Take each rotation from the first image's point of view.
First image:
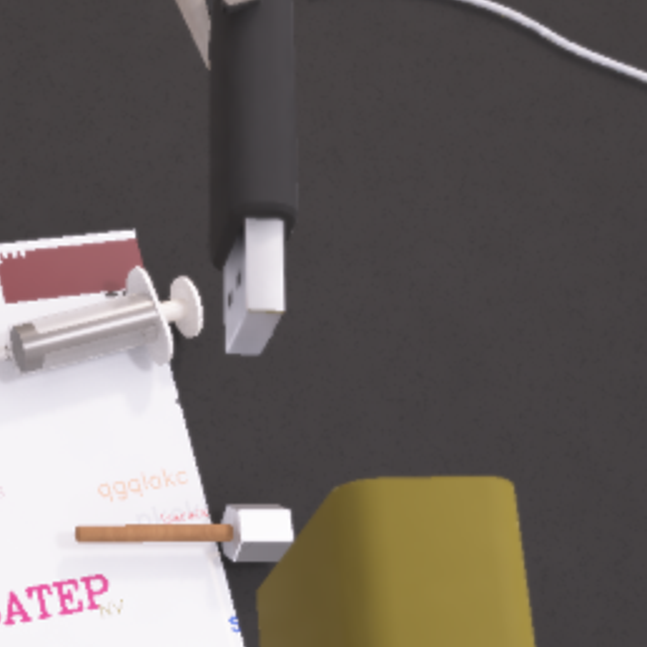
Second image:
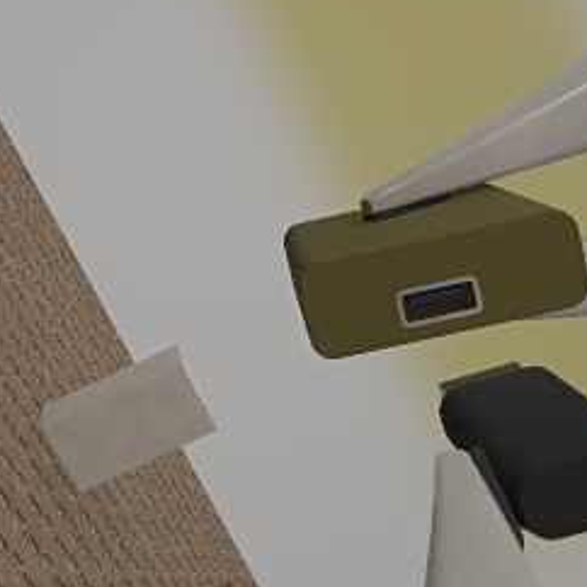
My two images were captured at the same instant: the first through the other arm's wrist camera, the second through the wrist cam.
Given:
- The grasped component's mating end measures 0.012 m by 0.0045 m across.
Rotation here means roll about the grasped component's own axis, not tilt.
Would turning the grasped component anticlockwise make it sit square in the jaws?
Yes
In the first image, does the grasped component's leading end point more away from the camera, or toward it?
Toward
